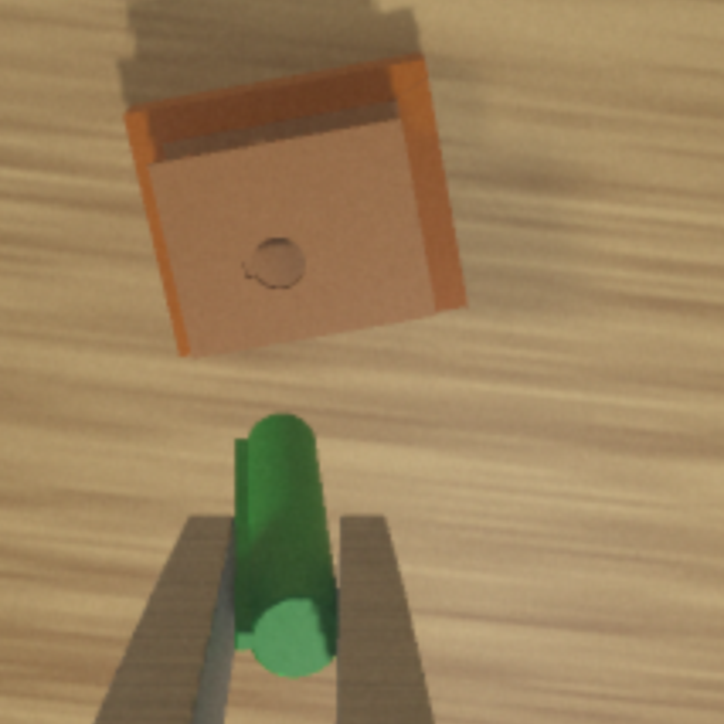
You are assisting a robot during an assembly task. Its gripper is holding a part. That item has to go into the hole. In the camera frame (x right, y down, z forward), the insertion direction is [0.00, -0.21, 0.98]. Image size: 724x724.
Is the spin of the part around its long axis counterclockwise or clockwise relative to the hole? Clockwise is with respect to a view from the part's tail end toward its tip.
clockwise
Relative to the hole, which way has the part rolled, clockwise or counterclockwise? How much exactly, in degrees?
11 deg clockwise
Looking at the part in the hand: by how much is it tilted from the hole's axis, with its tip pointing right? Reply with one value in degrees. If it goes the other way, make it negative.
-5
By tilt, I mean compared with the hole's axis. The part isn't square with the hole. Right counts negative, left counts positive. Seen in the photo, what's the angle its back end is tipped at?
-5°
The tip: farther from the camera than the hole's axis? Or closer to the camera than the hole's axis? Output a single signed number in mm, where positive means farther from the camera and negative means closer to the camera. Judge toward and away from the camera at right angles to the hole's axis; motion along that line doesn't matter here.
+0.2
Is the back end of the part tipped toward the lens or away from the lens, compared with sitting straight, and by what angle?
Toward the lens, 2°
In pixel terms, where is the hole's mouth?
x=278, y=263
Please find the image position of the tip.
x=281, y=444
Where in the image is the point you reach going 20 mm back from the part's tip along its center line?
x=287, y=527
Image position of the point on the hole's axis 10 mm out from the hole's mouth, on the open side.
x=275, y=282
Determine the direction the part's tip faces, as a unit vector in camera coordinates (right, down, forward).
[-0.10, -0.19, 0.98]
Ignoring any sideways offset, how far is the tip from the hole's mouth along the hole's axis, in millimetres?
67.5 mm
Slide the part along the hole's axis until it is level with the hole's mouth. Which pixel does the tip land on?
x=302, y=268
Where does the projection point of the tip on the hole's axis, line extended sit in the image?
x=246, y=437
